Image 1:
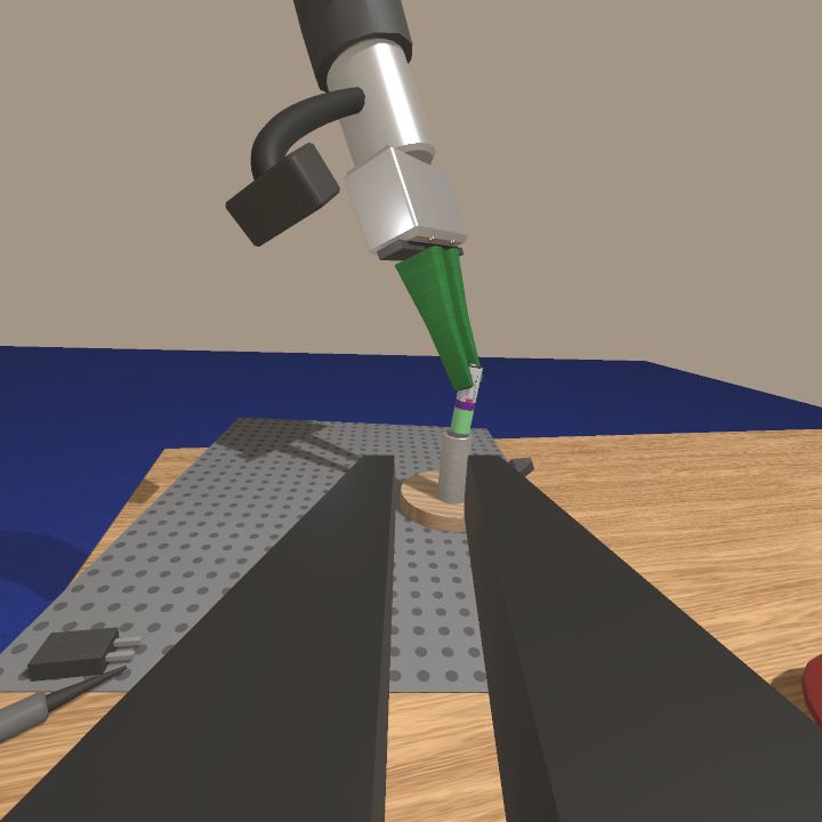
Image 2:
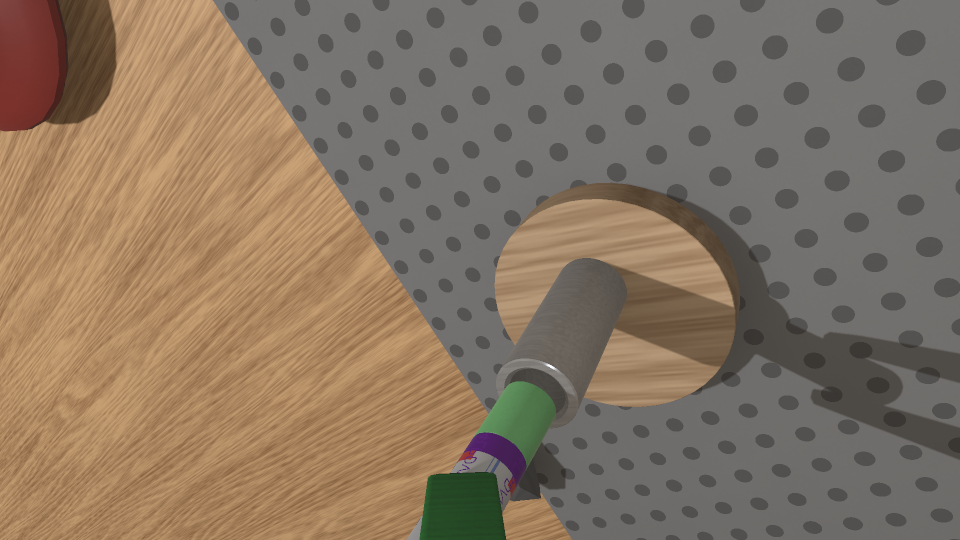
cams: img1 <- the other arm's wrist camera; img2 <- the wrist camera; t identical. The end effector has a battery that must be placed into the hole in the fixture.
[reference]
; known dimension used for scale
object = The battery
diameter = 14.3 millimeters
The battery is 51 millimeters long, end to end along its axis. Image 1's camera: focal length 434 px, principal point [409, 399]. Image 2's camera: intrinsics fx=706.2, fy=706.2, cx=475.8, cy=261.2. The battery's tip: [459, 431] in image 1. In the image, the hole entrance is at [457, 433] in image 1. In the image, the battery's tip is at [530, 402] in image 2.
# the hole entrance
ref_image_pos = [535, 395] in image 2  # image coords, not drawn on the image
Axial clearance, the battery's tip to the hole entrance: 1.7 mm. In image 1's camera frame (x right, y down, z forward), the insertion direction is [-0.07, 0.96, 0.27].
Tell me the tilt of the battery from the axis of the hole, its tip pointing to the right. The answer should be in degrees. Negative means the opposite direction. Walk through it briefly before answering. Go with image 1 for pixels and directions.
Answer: Tip at [459, 431]
50 mm back along its center line: [472, 366]
If it were straight, that would be at [466, 365]
The difference has a component of 6.3 px to the right
At about 1.4 px/mm, that's 6.3 / 1.4 = 4.5 mm
Its rear end leans asin(4.5 / 50) = 5° that way, so its tip points to the left
=> -5
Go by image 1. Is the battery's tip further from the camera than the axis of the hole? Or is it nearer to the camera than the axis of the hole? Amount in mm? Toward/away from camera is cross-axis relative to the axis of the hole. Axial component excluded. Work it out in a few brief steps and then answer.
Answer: Image 1: tip at [459, 431], hole at [457, 433]
Image 2: tip at [530, 402], hole at [535, 395]
Let g be the gap along the axis, d the offset away from image 1's camera, and s the offset to the right in image 1
s ≈ 1.2 mm
In image 1 it looks 1.9 mm out along the axis: 0.94 g + 0.34 d = 1.9
In image 2 it looks -0.4 mm across the axis (right is positive): 0.65 d - 0.76 s = -0.4
Solving: g = 1.7 mm, d = 0.8 mm
=> further, 0.8 mm
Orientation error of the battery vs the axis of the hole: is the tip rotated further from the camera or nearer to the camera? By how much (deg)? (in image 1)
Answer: nearer, 2 degrees
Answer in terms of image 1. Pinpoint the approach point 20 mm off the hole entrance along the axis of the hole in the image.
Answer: [460, 408]
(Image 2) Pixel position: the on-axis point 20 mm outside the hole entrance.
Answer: [507, 449]
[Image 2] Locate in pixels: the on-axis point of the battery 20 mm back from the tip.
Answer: [495, 460]
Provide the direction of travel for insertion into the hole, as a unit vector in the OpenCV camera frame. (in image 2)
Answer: [0.40, -0.48, 0.78]
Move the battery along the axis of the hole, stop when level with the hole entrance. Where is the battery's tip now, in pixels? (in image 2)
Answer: [532, 398]
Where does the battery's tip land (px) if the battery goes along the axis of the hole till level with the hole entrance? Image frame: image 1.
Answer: [459, 433]
